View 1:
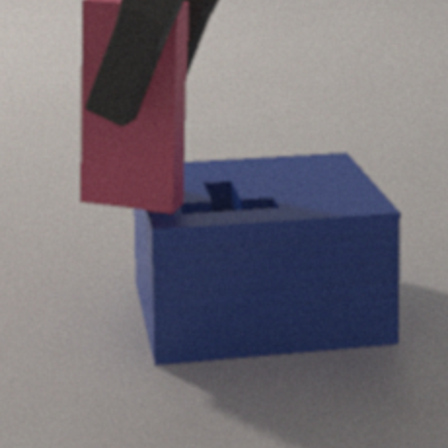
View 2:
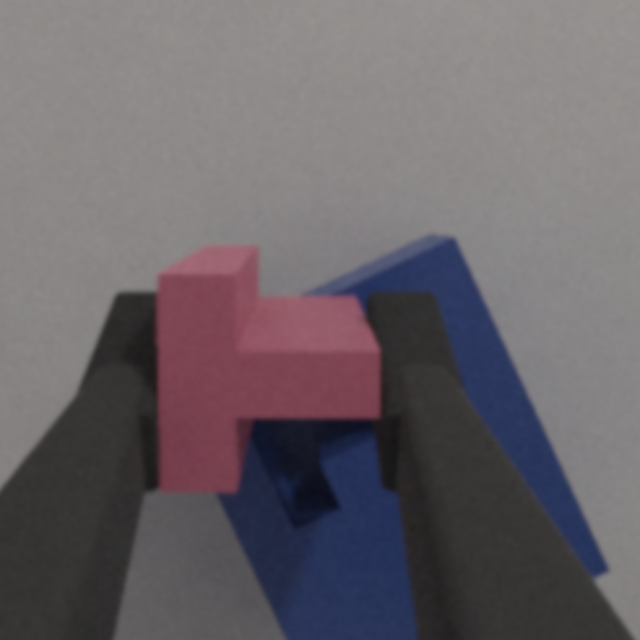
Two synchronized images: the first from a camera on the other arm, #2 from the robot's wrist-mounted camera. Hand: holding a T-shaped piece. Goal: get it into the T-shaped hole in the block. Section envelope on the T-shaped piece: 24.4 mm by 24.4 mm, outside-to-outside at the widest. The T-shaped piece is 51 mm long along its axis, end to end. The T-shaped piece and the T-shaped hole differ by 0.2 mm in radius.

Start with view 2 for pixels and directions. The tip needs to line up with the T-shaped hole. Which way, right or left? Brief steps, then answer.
Tip at (281, 319), T-shaped hole at (329, 433)
Gap along the axis ≈ 1.6 mm
Pushed straight in, it lands at (281, 318)
Its miss has a component of 47.6 px left
Scale that way ≈ 5.97 px/mm
Offset = 47.6 / 5.97 = 8.0 mm
Answer: right
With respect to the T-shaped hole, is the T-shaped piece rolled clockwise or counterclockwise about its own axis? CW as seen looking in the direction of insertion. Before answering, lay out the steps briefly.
Across its tip, its midline runs from (207, 319) to (355, 319)
Matched to the T-shaped hole, that would run from (214, 350) to (348, 287)
So it's rolled about 25° clockwise
Answer: clockwise
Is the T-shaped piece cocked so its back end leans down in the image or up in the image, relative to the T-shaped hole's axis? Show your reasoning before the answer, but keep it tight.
Tip at (281, 319)
50 mm back along its center line: (269, 382)
If it were straight, that would be at (262, 366)
The difference has a component of 15.8 px down in the image
At about 8.94 px/mm, that's 15.8 / 8.94 = 1.8 mm
Its back end leans asin(1.8 / 50) = 2° that way, so its tip points up in the image
Answer: down
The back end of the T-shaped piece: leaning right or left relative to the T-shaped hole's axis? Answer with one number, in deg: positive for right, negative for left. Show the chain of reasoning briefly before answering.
Tip at (281, 319)
50 mm back along its center line: (269, 382)
If it were straight, that would be at (262, 366)
The difference has a component of 7.6 px right
At about 8.96 px/mm, that's 7.6 / 8.96 = 0.8 mm
Its back end leans asin(0.8 / 50) = 1° that way, so its tip points left
Answer: 1
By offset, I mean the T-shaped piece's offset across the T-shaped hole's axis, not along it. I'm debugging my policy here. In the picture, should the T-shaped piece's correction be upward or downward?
Downward
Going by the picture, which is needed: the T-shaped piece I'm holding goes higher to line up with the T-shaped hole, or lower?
lower
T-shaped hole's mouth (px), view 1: (224, 195)
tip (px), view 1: (142, 193)
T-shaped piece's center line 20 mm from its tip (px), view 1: (144, 118)
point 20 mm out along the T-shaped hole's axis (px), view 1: (223, 121)
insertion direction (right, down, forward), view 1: [0.00, 0.98, 0.18]
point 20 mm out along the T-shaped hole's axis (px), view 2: (330, 464)
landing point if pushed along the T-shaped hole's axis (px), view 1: (143, 199)
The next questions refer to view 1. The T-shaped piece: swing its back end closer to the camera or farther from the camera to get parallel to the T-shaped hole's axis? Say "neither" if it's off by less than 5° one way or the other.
neither
